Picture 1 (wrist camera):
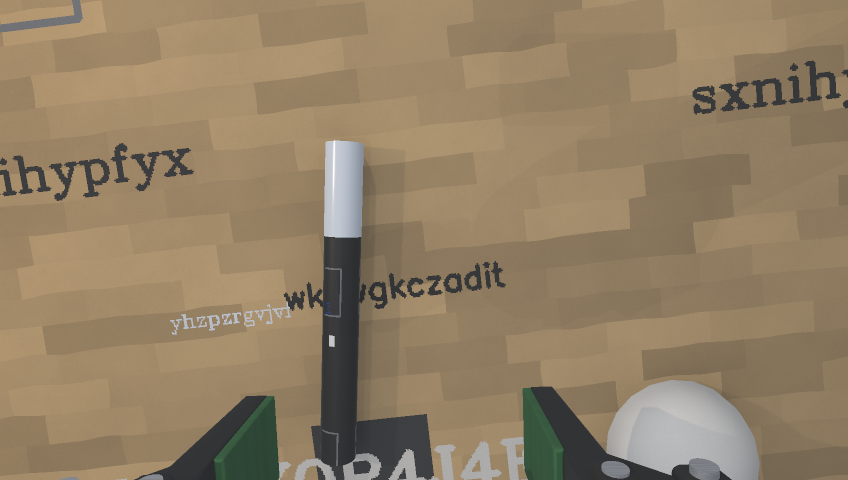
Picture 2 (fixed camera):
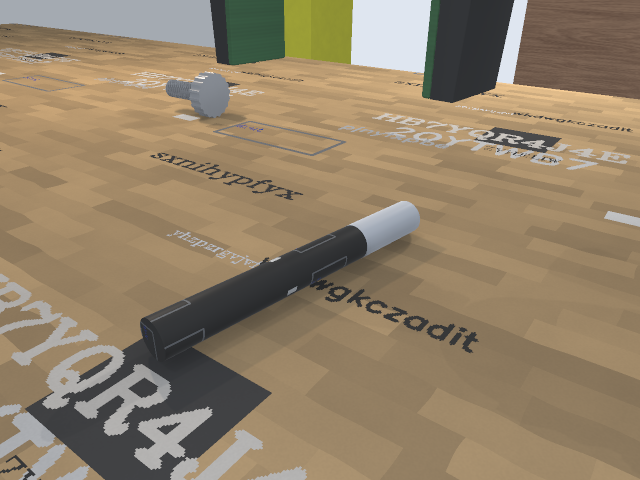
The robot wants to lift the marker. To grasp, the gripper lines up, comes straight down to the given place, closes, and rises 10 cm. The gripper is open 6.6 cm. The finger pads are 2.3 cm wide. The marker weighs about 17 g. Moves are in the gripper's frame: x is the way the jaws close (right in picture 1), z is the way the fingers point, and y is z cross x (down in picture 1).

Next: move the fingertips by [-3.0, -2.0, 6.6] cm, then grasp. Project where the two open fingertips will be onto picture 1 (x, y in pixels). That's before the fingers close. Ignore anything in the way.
[253, 311] and [415, 305]

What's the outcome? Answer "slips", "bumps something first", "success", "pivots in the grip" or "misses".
misses
